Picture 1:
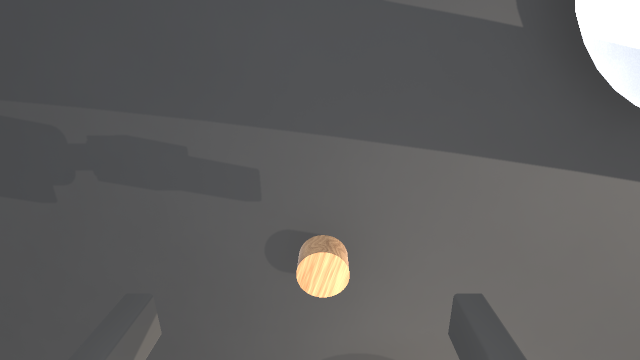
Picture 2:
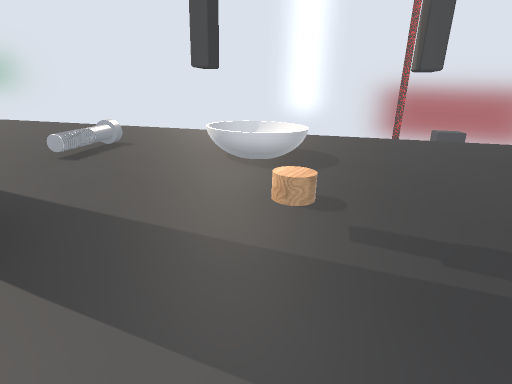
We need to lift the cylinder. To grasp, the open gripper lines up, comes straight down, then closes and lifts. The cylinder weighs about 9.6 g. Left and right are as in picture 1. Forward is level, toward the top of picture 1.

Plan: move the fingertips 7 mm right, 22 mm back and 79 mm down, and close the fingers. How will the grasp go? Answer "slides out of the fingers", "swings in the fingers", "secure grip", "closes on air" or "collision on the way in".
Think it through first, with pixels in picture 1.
Open fingertips: [237, 251] and [411, 251]
Their height above the table: 7 mm
Way in: clear.
The fingers overlap it by 13 mm from their tips.
Width at the pads: 31 mm
Once gripped, the pads press on it head-on.
Weight: about 9.6 g
Center of mass: [323, 265], 8 mm horizontally from the middle of where it's gripped
The pads can hold that.
Answer: secure grip

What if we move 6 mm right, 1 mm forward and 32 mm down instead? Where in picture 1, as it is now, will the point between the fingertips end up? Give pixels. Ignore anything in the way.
[320, 262]

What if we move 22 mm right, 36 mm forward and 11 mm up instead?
[368, 243]

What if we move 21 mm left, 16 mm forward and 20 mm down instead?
[255, 247]

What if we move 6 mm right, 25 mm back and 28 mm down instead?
[320, 313]

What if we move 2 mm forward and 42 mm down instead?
[308, 248]

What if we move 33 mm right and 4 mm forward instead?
[392, 306]

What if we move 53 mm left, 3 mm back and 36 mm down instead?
[199, 264]

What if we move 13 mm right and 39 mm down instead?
[334, 256]
